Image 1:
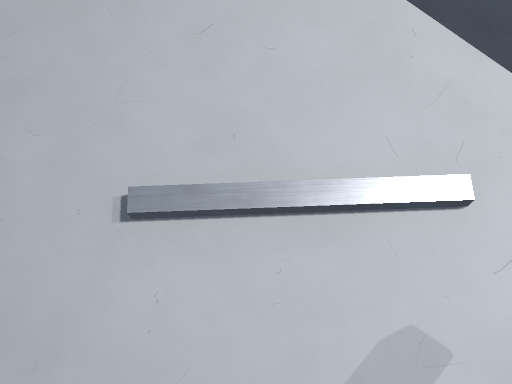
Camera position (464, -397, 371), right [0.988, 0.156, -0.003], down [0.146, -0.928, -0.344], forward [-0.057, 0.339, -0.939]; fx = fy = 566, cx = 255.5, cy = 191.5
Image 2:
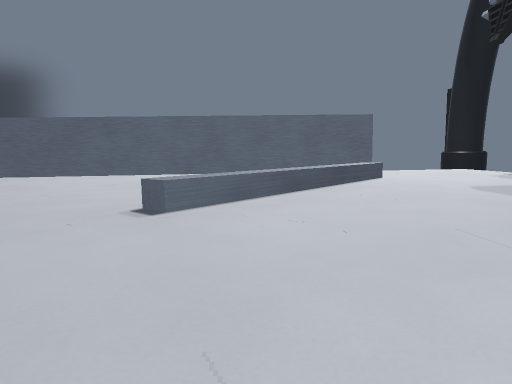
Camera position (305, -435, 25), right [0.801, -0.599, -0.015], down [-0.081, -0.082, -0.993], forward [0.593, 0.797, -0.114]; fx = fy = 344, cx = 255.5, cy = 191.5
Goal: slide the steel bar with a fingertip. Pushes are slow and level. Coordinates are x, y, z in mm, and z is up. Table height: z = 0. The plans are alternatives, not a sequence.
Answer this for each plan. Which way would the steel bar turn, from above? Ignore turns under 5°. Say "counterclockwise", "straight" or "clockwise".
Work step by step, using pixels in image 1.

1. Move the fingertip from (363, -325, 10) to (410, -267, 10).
Center of mass: (299, 196)
Path: (123, 257) to (209, 185)
Looking along the push, its line passes 47 mm left of the center of mass.
Pushing on the left turns it clockwise.
Answer: clockwise

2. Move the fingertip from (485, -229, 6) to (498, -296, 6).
Center of mass: (299, 196)
Path: (324, 153) to (332, 248)
Looking along the push, its line passes 19 mm left of the center of mass.
Pushing on the left turns it clockwise.
Answer: clockwise
